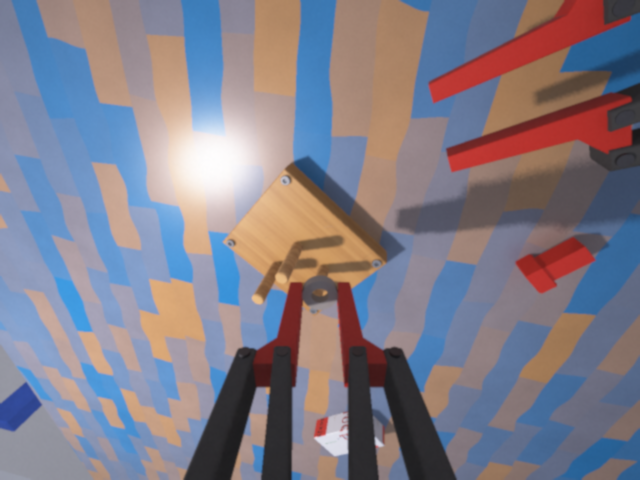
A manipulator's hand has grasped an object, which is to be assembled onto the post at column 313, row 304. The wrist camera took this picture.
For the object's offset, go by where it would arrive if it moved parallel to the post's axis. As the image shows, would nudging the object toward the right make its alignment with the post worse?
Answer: Yes
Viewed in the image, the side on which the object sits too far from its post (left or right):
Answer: Right
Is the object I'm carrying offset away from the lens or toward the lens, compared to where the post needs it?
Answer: It's offset toward the lens.
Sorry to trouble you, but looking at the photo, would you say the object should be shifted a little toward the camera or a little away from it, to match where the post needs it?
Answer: away
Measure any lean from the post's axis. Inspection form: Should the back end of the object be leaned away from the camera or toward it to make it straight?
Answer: The back end should be leaned 5° away from the camera.
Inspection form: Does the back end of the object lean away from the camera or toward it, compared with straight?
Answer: The back end leans 5° toward the camera.
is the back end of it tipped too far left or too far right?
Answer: right
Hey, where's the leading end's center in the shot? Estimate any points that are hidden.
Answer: (320, 289)
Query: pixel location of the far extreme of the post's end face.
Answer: (312, 308)
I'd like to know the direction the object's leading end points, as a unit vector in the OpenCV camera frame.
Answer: [0.00, -0.44, 0.90]
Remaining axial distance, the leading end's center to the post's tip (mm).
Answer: 12.6 mm
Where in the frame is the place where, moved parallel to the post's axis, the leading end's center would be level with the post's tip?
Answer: (323, 276)
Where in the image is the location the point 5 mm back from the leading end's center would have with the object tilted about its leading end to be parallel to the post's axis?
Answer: (318, 295)
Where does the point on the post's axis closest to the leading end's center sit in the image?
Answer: (309, 318)
